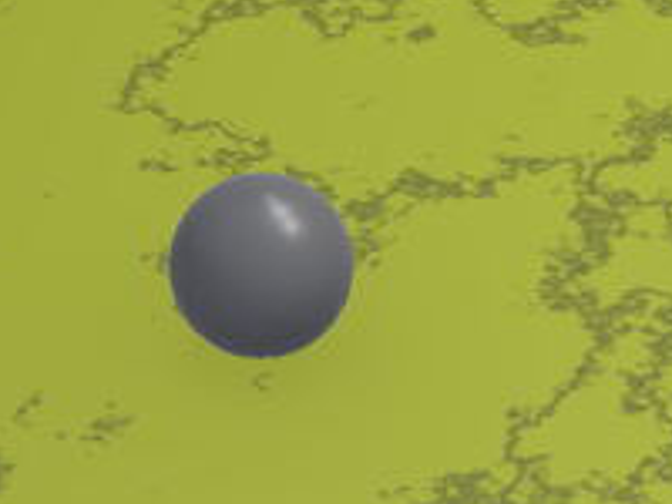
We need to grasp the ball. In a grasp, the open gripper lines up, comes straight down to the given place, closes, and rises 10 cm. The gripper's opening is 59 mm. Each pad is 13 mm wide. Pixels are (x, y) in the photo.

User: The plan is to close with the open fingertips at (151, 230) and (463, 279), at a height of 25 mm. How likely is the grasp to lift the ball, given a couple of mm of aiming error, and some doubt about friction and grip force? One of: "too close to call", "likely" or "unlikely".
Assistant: too close to call
